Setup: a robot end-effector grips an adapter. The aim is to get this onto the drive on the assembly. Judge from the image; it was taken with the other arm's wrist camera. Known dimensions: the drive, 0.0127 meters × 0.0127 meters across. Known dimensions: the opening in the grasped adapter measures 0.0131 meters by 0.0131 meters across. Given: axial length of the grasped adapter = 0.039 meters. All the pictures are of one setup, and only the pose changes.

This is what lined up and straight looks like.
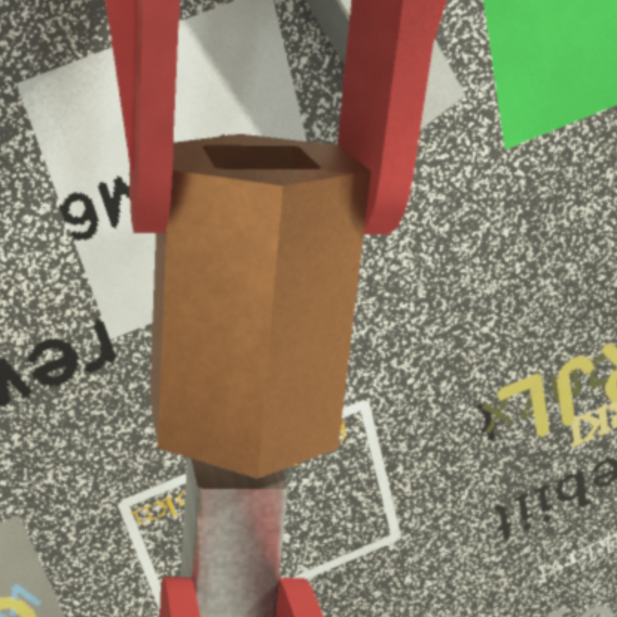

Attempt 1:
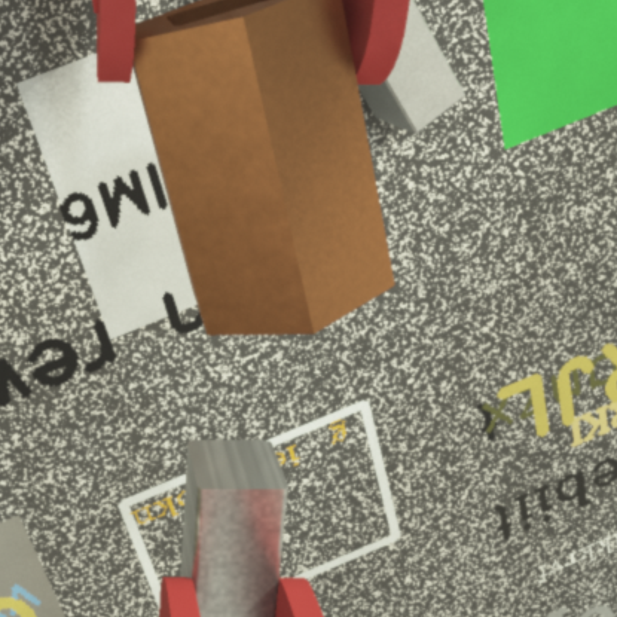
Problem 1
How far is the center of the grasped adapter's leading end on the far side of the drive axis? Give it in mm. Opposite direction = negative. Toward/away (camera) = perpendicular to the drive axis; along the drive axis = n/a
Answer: 1.2
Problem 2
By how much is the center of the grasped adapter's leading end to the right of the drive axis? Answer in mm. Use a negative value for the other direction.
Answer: 5.2
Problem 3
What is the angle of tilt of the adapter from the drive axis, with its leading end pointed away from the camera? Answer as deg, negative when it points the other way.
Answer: 4
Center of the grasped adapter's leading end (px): [288, 291]
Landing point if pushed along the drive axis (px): [272, 463]

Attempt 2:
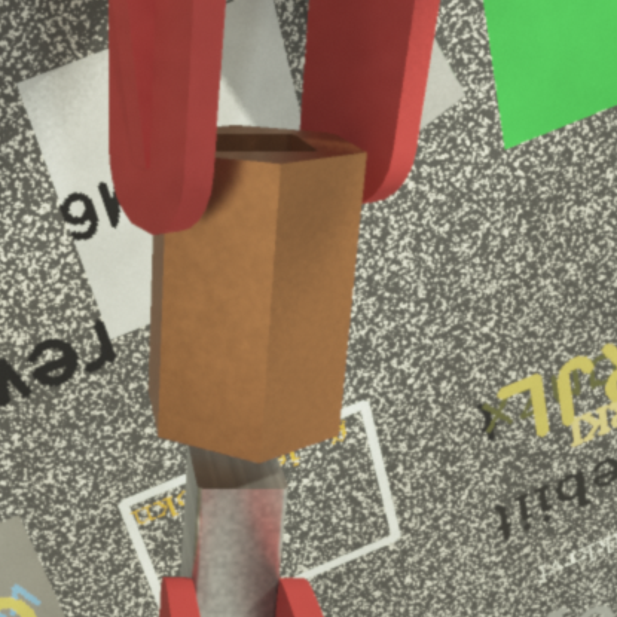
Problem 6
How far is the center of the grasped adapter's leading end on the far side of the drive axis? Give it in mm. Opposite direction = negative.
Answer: 0.0
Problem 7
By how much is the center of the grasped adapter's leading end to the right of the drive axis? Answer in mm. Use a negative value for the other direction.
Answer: -0.2
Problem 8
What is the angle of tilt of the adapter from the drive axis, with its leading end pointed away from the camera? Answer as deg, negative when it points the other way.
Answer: -2
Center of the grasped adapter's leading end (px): [238, 413]
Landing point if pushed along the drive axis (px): [234, 463]

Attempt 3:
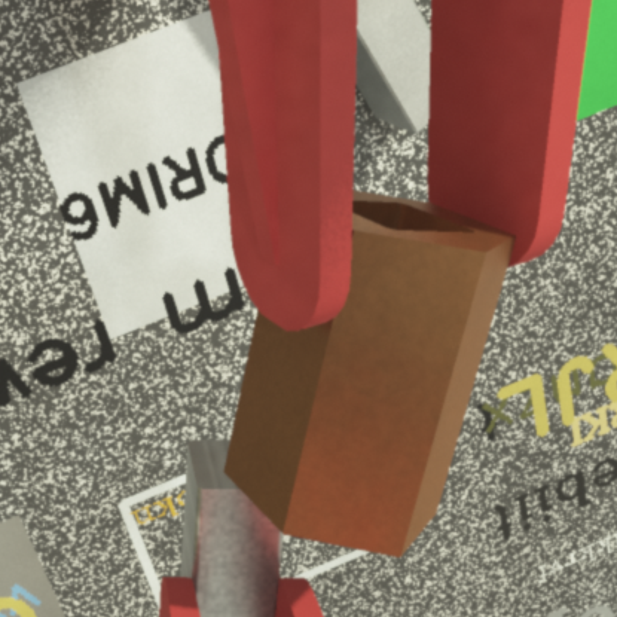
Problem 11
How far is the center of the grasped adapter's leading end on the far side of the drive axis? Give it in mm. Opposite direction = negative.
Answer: -7.2
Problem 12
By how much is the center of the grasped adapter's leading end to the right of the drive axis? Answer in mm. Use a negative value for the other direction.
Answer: 12.8
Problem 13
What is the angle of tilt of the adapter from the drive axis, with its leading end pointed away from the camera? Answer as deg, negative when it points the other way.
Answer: -5
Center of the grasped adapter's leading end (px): [328, 494]
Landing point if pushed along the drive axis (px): [326, 506]

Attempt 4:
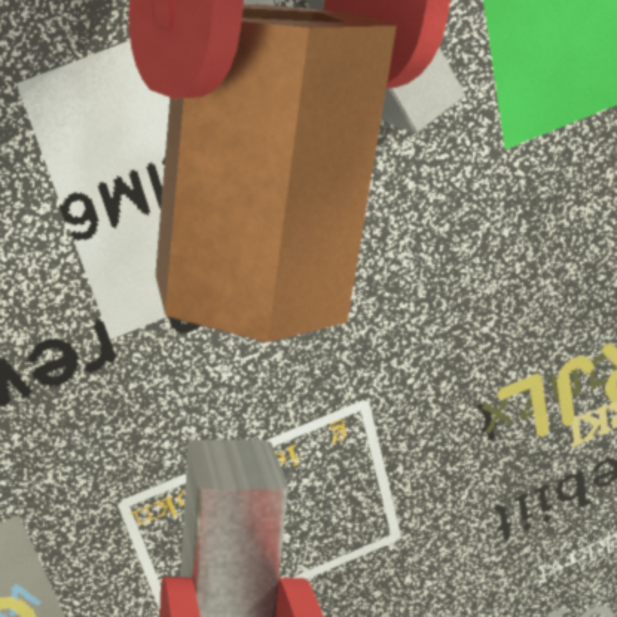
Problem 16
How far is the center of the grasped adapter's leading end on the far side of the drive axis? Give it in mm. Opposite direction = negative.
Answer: 4.0
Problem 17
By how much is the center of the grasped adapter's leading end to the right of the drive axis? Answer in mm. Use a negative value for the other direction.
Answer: -0.3
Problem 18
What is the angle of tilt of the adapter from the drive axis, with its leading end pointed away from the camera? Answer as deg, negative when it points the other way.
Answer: 0
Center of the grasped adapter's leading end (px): [246, 299]
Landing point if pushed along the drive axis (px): [235, 448]

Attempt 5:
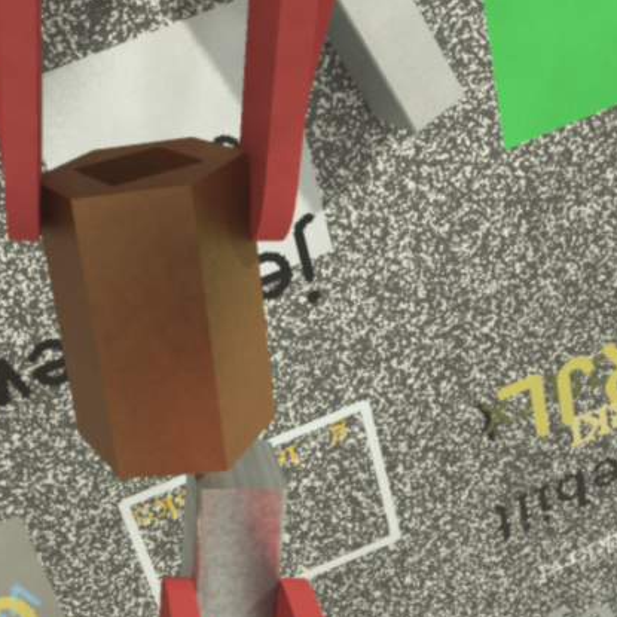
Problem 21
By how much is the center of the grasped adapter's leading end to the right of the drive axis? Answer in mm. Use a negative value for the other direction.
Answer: -8.9
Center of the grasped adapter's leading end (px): [175, 427]
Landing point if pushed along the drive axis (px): [173, 463]

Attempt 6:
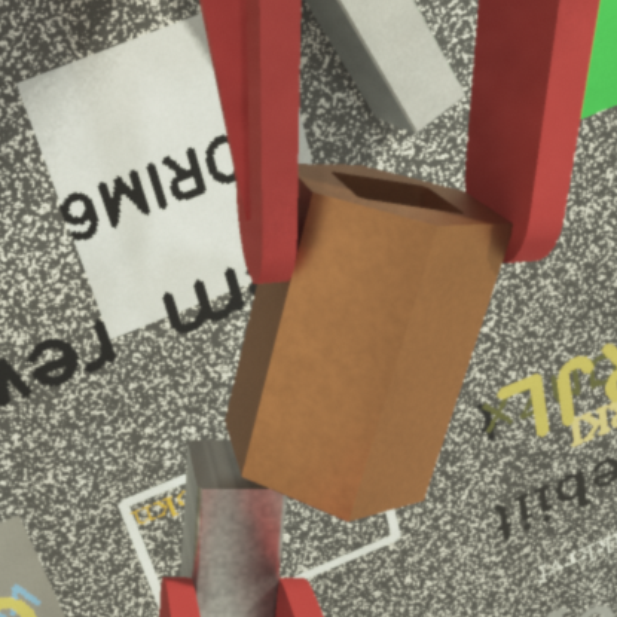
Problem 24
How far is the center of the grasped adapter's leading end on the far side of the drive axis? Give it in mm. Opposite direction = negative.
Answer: -2.7
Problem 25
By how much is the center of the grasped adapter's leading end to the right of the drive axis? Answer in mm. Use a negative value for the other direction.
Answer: 11.3
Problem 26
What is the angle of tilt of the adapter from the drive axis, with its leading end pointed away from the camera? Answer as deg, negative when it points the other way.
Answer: -3
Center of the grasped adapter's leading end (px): [318, 461]
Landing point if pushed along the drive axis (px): [316, 485]

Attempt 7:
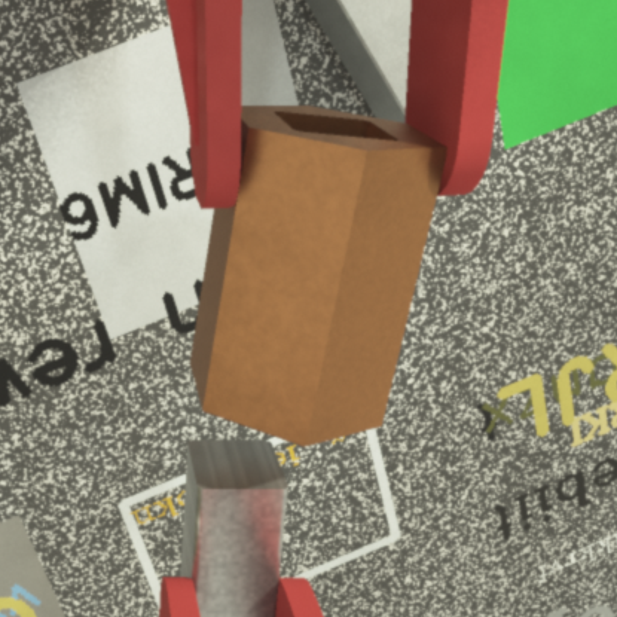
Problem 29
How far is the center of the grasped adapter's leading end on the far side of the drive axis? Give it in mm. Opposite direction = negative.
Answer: 2.2
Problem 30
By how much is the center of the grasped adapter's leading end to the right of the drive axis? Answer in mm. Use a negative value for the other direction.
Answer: 5.5
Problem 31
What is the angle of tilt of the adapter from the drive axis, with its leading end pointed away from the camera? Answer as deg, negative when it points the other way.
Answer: -1
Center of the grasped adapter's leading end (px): [280, 395]
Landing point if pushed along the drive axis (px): [274, 460]
